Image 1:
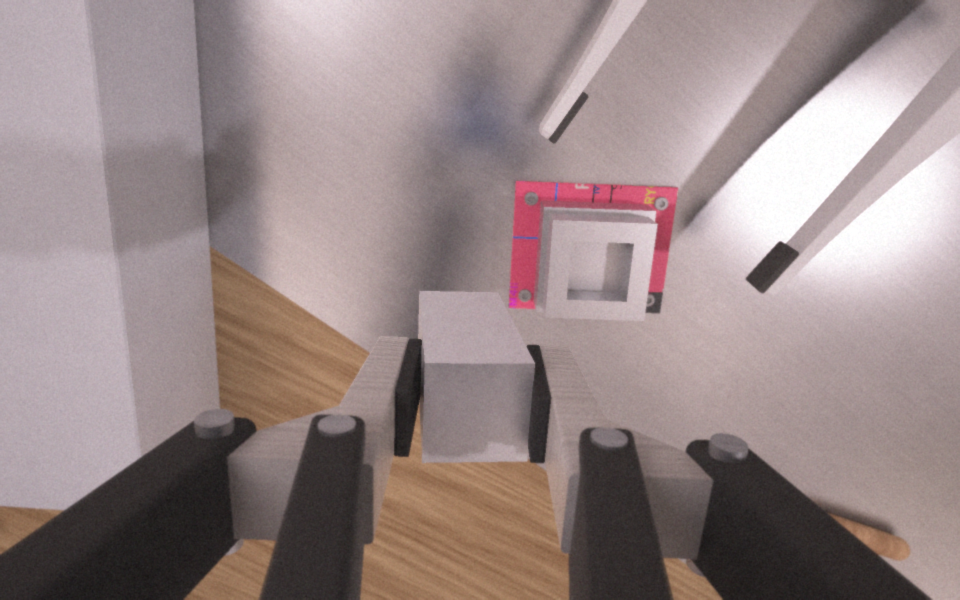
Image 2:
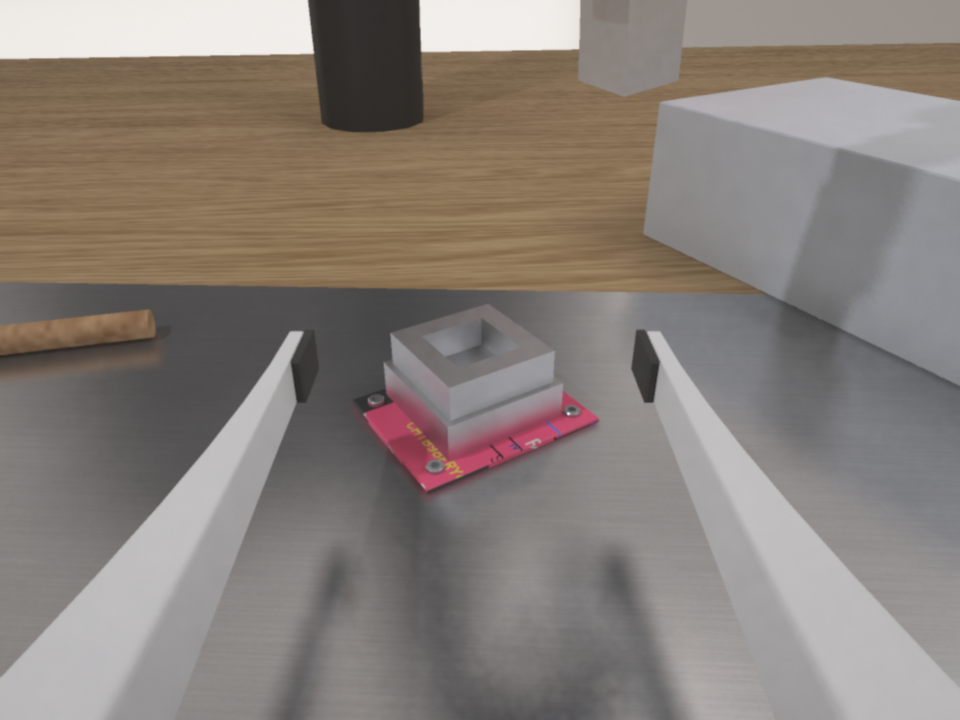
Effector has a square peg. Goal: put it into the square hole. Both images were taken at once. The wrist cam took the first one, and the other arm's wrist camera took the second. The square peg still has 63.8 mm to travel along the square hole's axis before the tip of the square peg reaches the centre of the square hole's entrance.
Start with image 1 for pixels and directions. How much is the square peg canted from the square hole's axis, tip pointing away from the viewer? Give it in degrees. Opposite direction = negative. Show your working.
Tip at [457, 329]
30 mm back along its center line: [470, 384]
If it were straight, that would be at [451, 393]
The difference has a component of 3.9 px toward the viewer
At about 5.1 px/mm, that's 3.9 / 5.1 = 0.8 mm
Its rear end leans asin(0.8 / 30) = 2° that way, so its tip points away from the viewer
=> 2
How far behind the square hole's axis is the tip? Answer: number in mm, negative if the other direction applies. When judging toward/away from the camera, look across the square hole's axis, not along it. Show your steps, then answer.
Image 1: tip at [457, 329], square hole at [599, 272]
Image 2: tip at [627, 80], square hole at [470, 341]
Let g be the gap along the axis, d the offset away from image 1's camera, and s the offset to the right in image 1
s ≈ -39.9 mm
In image 1 it looks -5.0 mm out along the axis: 0.35 g + 0.9 d + 0.26 s = -5.0
In image 2 it looks 64.5 mm out along the axis: 0.86 g + 0.33 d - 0.39 s = 64.5
Solving: g = 64.2 mm, d = -19.0 mm
=> -19.0
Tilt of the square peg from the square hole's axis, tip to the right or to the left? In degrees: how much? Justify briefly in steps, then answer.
Tip at [457, 329]
30 mm back along its center line: [470, 384]
If it were straight, that would be at [451, 393]
The difference has a component of 20.9 px to the right
At about 5.58 px/mm, that's 20.9 / 5.58 = 3.7 mm
Its rear end leans asin(3.7 / 30) = 7° that way, so its tip points to the left
=> 7° left
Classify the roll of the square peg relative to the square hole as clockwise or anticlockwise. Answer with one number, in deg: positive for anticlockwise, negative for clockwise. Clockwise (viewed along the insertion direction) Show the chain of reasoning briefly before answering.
Across its tip, its midline runs from [418, 328] to [495, 329]
Matched to the square hole, that would run from [418, 329] to [495, 328]
So it's rolled about 1° clockwise
=> -1
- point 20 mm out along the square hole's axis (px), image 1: [612, 292]
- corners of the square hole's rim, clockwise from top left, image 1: [571, 241], [634, 243], [626, 301], [566, 299]
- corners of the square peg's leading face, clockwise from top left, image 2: [578, 80], [630, 65], [678, 80], [624, 96]
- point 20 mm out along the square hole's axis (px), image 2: [469, 275]
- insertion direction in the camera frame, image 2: [0.01, 0.85, 0.53]
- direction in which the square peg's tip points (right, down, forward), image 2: [0.07, 0.78, 0.62]
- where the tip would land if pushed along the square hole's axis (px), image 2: [604, 308]
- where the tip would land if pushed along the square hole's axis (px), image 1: [464, 252]
